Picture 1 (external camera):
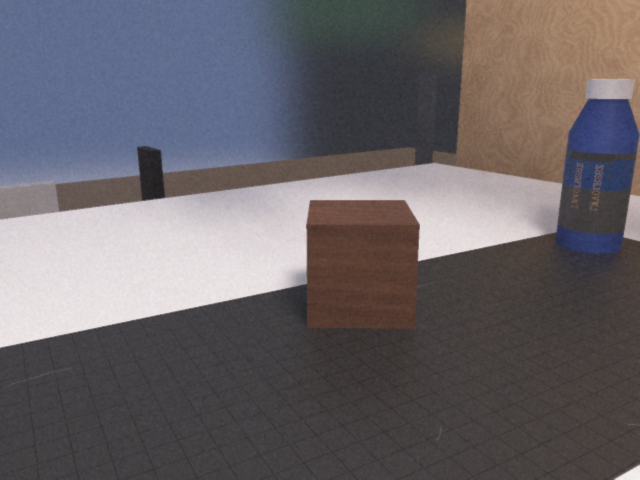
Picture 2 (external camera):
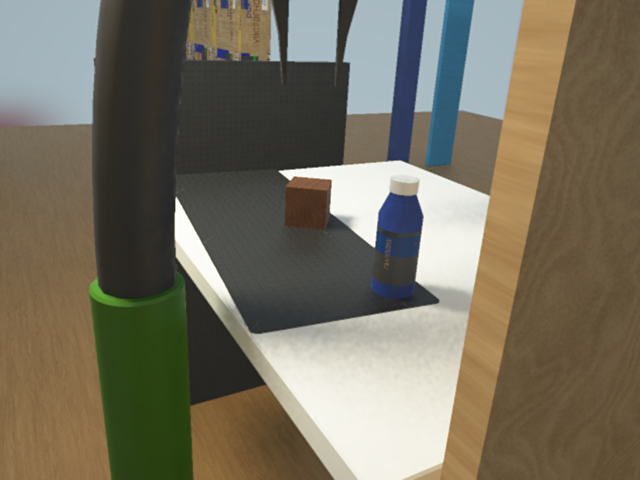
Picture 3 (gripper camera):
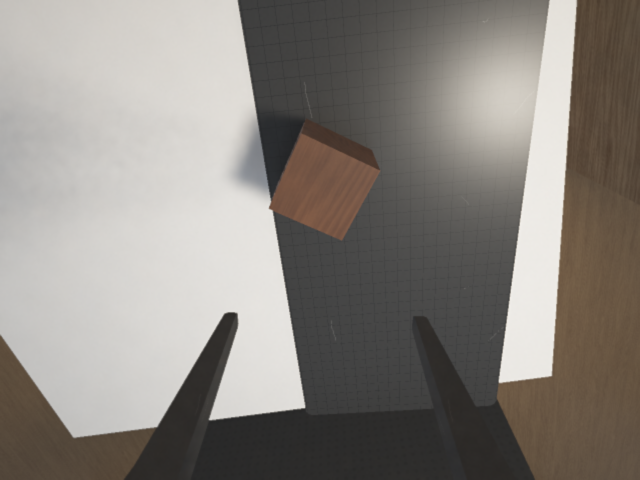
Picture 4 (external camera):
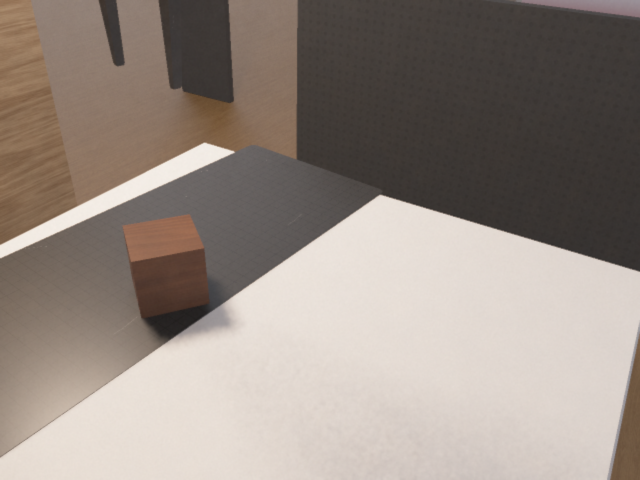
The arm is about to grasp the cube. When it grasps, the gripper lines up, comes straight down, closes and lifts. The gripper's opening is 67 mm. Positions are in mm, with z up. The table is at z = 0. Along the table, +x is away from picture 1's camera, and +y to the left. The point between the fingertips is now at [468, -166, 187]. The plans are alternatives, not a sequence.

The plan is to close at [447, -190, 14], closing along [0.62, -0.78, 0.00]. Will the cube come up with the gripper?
No

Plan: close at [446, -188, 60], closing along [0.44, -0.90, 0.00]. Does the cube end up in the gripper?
No

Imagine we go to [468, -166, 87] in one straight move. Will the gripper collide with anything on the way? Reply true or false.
false

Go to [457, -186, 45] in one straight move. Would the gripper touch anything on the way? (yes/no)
yes

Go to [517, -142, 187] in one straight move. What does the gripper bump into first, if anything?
Nothing
